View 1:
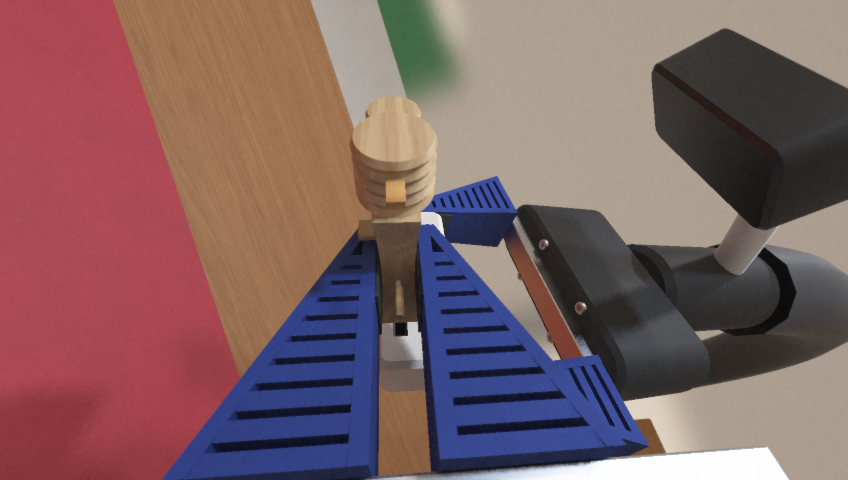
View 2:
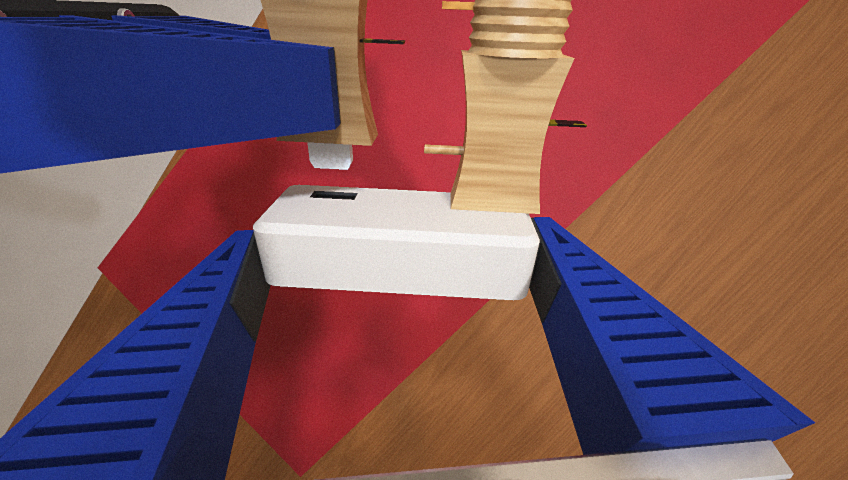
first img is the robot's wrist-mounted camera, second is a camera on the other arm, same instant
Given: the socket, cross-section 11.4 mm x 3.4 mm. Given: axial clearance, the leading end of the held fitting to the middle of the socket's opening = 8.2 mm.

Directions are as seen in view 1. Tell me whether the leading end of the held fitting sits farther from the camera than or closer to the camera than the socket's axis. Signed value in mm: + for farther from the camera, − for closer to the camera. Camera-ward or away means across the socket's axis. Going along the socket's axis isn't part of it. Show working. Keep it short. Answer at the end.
View 1: leading end at (399, 303), socket at (400, 319)
View 2: leading end at (332, 167), socket at (334, 195)
Let g be the gap along the axis, d the offset away from view 1's camera, and s the offset to the right in view 1
s ≈ -0.1 mm
In view 1 it looks 4.7 mm out along the axis: 0.54 g + 0.84 d = 4.7
In view 2 it looks 7.5 mm out along the axis: 0.91 g - 0.12 d - 0.39 s = 7.5
Solving: g = 8.2 mm, d = 0.3 mm
Answer: 0.3

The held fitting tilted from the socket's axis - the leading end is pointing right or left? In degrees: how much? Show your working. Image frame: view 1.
Leading end at (399, 303)
50 mm back along its center line: (394, 168)
If it were straight, that would be at (394, 169)
The difference has a component of 0.0 px left
At about 4.66 px/mm, that's 0.0 / 4.66 = 0.0 mm
Its rear end leans asin(0.0 / 50) = 0° that way
Answer: 0°

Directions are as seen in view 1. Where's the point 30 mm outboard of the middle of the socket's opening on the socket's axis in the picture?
(398, 257)

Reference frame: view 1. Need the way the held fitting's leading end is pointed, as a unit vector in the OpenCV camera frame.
[-0.03, 0.70, 0.71]

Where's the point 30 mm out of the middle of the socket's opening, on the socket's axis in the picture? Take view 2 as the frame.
(321, 80)

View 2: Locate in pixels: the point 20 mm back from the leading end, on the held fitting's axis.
(324, 88)

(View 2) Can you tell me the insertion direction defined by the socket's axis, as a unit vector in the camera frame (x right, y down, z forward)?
[-0.03, 0.85, 0.52]

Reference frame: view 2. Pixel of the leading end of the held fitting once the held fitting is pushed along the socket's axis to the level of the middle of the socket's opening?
(335, 195)

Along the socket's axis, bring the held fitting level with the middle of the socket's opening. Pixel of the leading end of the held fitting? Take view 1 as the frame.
(399, 318)
